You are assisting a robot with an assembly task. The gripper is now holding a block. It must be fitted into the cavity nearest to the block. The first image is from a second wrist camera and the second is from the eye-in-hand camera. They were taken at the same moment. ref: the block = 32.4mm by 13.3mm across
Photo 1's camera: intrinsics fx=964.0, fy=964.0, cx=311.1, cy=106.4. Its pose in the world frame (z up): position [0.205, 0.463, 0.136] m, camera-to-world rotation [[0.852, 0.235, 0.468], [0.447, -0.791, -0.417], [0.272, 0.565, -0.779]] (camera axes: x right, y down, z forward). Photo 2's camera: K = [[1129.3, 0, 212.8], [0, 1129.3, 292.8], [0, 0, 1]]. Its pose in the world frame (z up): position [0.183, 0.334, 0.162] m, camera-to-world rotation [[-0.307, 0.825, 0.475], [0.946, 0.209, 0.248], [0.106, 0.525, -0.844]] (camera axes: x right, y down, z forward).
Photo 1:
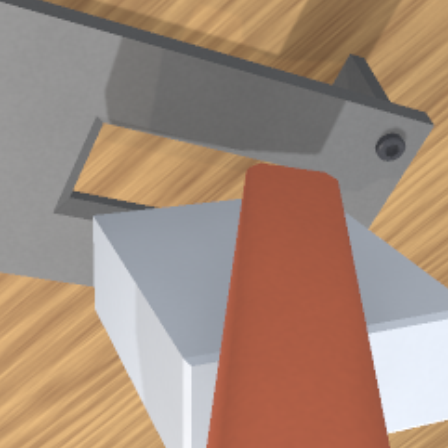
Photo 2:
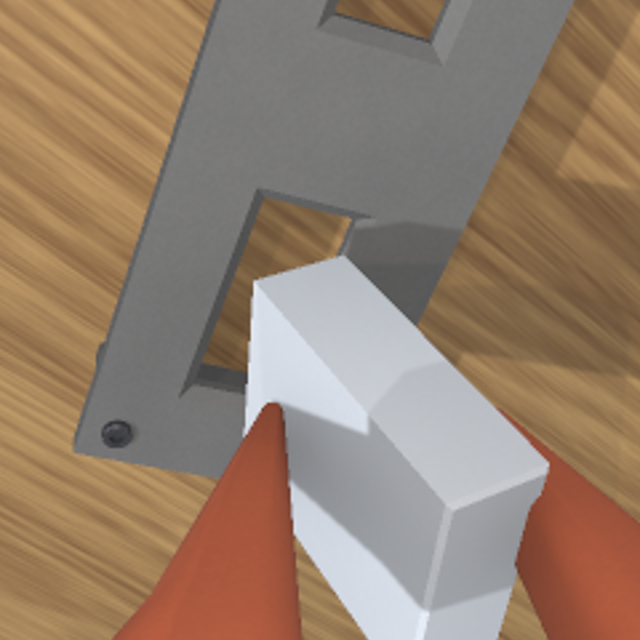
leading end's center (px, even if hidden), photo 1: (208,245)
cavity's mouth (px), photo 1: (192,191)
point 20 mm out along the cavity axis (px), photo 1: (218,285)
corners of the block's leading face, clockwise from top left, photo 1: (96,217), (310,193), (307,270), (98,301)
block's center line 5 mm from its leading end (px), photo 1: (219,258)
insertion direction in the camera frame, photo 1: [-0.27, -0.56, 0.78]
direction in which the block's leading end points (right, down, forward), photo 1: [-0.41, -0.23, 0.88]
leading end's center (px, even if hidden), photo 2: (288,360)
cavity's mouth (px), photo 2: (273,311)
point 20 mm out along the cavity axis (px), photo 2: (296,394)
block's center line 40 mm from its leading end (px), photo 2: (464,574)
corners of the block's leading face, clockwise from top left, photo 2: (255,280), (336,257), (316,428), (244,453)
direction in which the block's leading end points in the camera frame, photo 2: [-0.45, -0.56, 0.70]
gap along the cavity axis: 12 mm
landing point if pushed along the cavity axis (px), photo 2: (274,311)
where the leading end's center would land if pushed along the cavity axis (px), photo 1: (192,190)
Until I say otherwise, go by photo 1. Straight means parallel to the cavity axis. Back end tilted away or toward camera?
toward
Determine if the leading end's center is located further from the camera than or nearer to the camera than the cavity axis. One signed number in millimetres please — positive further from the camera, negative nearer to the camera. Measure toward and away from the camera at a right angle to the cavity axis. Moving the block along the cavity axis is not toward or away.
0
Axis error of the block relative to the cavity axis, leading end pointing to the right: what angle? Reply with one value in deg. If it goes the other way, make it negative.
-12
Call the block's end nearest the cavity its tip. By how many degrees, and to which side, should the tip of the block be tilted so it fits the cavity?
12° to the right
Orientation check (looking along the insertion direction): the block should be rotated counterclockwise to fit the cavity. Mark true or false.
False
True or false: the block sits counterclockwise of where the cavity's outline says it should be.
True.
